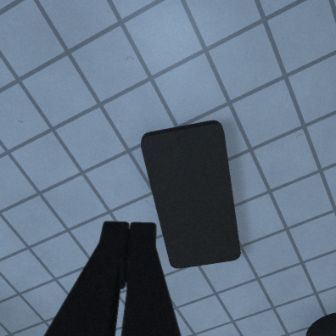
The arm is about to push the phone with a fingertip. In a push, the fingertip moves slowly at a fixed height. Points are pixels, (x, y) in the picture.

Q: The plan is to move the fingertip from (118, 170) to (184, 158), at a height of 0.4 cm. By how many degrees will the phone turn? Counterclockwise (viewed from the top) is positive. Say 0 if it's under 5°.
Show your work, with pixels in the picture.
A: In the picture, it goes mostly right.
The center of mass is at (194, 201).
The push's line passes above the center of mass.
Pushing right, above the center of mass, turns it clockwise.
Answer: -27
